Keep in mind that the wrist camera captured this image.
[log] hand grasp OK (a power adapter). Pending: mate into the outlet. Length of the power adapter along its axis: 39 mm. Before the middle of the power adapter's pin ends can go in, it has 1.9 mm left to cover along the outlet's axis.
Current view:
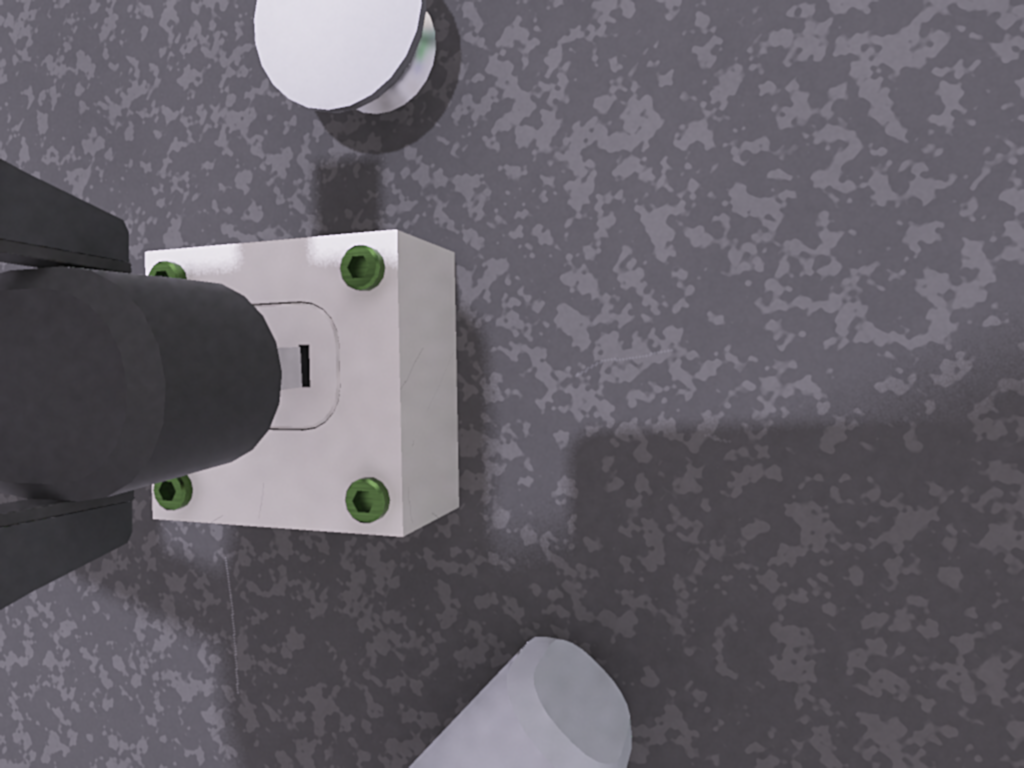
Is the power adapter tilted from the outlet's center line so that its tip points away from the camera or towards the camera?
away
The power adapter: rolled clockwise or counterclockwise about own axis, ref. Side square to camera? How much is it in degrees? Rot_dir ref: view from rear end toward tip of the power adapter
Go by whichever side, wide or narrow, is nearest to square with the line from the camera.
clockwise, 3 degrees
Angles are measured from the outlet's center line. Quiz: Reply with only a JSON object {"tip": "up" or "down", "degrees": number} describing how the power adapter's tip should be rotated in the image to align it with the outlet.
{"tip": "down", "degrees": 2}
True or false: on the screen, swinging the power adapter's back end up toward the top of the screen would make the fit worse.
False
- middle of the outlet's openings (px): (270, 366)
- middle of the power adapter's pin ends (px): (263, 367)
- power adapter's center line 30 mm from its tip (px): (101, 380)
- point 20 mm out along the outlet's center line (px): (172, 367)
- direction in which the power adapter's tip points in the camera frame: [0.27, -0.07, 0.96]
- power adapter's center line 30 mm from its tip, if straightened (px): (91, 369)
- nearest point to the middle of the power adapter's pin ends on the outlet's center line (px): (263, 366)
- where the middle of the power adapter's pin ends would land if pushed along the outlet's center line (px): (270, 367)
